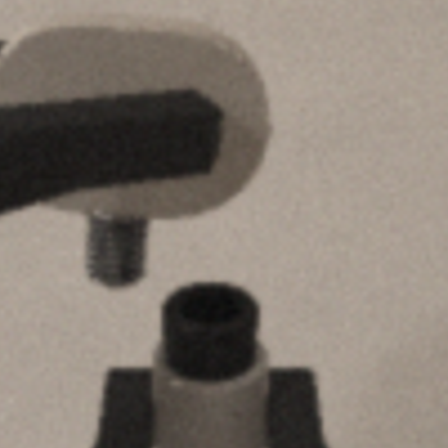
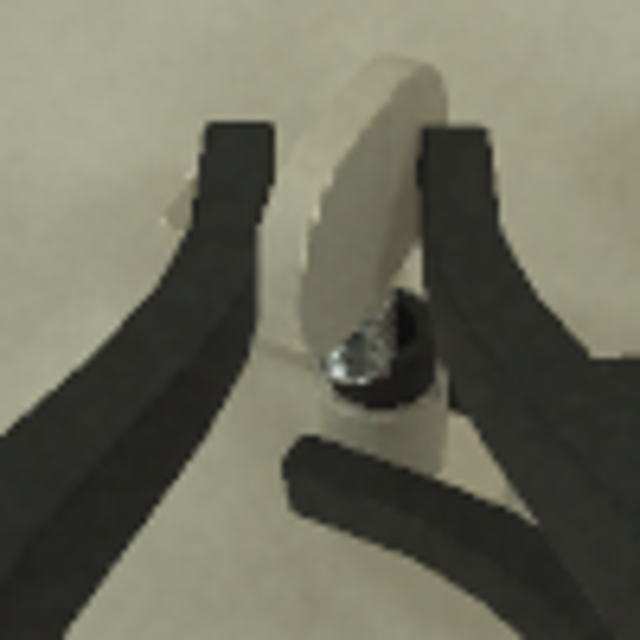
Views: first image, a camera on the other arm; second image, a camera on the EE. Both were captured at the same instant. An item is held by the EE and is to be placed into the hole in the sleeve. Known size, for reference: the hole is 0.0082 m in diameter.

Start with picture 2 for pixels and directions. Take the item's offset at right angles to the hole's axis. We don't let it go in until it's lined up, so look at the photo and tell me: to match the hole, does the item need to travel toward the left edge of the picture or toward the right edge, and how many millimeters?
Toward the right edge, 3 mm
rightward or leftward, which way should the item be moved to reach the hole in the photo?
rightward
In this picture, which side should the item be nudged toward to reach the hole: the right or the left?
It should be nudged toward the right.
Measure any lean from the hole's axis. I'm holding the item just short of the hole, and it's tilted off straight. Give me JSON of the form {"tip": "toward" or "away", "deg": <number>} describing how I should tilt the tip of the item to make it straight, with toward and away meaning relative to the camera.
{"tip": "away", "deg": 5}
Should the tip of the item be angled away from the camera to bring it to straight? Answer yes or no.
yes
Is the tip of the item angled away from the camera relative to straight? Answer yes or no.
no
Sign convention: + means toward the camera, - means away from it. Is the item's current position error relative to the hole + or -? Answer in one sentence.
The error is +.
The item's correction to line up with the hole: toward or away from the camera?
Away
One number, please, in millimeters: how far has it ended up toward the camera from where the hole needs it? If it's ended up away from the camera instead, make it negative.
+12 mm
